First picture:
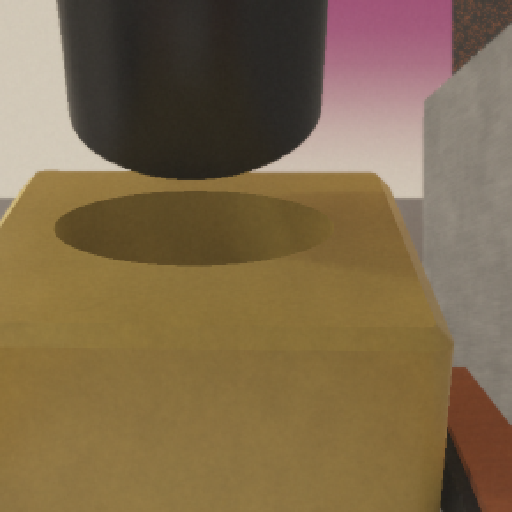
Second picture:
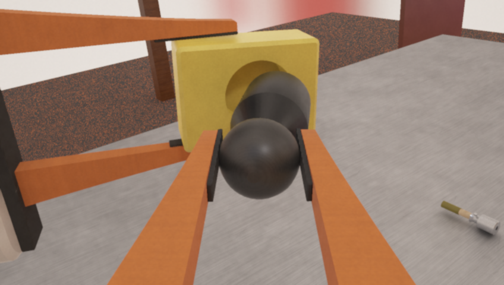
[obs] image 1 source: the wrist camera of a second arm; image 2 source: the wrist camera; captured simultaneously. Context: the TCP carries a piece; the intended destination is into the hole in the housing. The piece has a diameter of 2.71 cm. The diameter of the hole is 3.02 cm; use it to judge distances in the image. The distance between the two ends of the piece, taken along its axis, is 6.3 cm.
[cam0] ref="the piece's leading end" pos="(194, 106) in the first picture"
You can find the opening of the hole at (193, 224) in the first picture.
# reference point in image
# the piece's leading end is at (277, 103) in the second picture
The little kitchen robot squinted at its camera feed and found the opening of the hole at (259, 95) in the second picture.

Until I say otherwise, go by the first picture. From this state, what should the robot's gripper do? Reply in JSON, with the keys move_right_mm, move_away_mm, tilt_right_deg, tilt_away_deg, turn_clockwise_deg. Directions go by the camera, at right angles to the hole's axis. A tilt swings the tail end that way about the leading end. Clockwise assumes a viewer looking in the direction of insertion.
{"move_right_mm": -0.1, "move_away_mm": -3.9, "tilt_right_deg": 1, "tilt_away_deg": 23, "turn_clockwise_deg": 0}
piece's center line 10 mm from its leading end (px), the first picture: (193, 22)
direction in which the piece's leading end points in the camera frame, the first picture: [0.03, 0.68, 0.73]
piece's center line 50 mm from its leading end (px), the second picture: (259, 157)
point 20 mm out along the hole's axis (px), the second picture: (273, 110)
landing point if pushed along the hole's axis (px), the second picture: (268, 94)
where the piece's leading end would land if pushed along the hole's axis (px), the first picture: (194, 215)
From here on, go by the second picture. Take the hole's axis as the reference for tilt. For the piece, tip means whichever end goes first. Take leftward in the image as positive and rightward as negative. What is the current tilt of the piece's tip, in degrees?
-24°
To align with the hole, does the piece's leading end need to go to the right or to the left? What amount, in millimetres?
left, 3.9 mm
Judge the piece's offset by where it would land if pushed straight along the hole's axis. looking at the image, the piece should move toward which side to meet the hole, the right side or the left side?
the left side
